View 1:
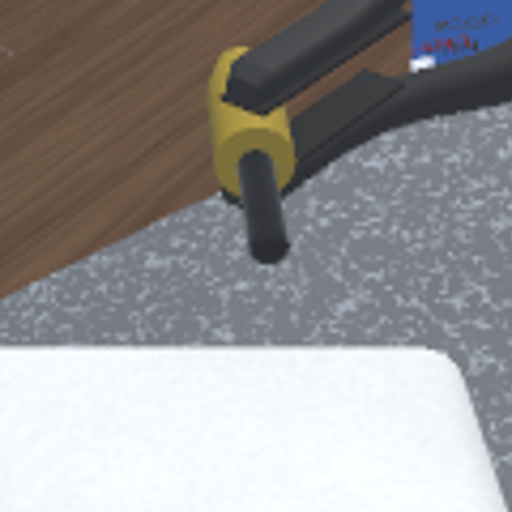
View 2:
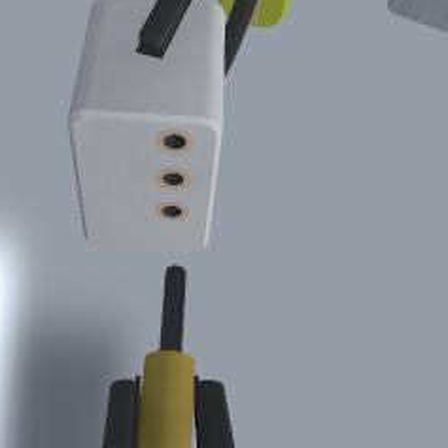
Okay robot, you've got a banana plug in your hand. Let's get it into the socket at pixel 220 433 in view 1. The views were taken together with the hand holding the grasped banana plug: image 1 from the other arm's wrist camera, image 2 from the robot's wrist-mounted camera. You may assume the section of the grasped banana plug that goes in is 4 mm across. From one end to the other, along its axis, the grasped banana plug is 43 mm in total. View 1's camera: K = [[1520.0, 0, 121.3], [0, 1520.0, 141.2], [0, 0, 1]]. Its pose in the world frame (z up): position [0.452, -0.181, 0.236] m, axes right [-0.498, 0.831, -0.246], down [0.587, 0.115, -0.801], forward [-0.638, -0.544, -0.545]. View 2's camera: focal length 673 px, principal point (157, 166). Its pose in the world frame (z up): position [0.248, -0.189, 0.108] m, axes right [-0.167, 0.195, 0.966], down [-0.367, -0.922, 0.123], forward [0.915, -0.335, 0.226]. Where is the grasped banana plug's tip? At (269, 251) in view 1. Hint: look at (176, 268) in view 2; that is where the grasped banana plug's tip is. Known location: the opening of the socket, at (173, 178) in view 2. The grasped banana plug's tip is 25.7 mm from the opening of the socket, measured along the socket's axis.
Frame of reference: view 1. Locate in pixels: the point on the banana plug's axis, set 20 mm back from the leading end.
(253, 154)
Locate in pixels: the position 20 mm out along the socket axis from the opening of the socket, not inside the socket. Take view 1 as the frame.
(208, 300)
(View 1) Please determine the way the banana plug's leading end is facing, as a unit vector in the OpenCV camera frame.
[0.00, 0.46, -0.89]
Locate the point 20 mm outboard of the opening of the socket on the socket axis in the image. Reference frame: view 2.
(166, 258)
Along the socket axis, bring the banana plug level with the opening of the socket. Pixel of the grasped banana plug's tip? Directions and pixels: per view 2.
(183, 161)
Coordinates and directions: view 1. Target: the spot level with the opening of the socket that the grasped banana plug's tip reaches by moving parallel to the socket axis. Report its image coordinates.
(296, 414)
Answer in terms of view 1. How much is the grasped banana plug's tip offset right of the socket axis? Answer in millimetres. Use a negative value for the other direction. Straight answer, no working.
+6.4
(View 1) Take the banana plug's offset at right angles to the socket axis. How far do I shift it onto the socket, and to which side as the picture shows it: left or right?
6.4 mm to the left
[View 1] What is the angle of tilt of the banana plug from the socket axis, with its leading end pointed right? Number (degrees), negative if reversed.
0.0
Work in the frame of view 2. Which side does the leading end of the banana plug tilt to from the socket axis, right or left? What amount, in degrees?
0.0°
